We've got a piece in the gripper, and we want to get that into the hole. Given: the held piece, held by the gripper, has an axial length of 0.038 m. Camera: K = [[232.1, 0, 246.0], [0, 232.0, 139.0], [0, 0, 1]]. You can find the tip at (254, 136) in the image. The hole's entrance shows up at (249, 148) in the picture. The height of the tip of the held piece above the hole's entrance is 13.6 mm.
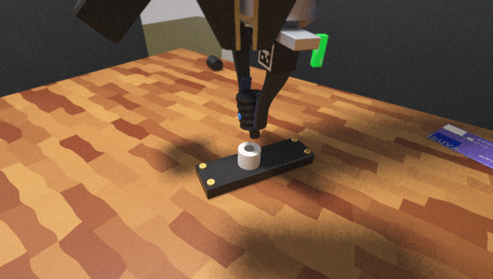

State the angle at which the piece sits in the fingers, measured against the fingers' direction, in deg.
14 degrees
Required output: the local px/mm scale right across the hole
1.1
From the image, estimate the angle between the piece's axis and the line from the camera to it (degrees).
61 degrees
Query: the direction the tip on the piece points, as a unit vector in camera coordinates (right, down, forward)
[0.12, 0.86, 0.49]
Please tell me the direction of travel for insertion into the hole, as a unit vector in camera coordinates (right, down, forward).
[-0.04, 0.81, 0.59]
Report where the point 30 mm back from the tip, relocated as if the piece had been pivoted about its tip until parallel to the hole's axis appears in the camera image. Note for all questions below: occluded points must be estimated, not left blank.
(257, 104)
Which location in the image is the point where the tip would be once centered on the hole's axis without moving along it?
(250, 135)
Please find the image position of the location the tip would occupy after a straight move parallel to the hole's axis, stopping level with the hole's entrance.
(254, 149)
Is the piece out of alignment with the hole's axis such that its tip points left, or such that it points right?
Right
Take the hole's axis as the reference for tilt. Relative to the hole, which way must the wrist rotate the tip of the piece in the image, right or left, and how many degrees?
Left, 9 degrees
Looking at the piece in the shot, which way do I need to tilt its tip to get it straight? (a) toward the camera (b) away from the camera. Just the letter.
b
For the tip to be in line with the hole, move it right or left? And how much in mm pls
Left, 3.9 mm
